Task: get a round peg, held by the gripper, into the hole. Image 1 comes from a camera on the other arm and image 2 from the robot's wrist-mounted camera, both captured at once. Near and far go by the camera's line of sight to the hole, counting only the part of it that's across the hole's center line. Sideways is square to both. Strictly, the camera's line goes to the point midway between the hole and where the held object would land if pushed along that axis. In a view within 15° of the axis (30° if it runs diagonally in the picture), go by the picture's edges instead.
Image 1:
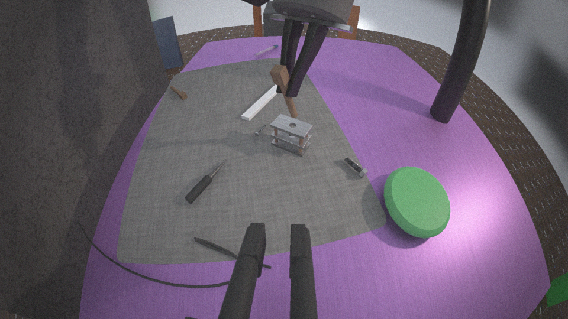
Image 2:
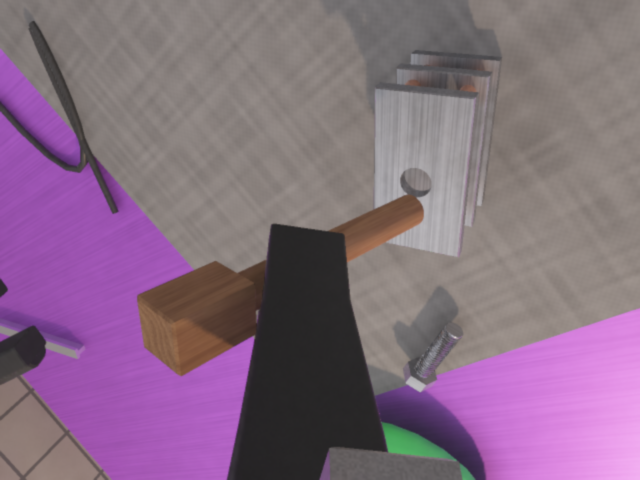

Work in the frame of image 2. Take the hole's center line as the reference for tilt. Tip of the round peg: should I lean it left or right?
Left.
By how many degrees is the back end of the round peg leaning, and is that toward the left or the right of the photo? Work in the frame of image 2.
20.1°, toward the left.
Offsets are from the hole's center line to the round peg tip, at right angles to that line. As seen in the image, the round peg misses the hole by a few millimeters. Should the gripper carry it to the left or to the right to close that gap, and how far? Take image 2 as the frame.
To the left, 3.0 mm
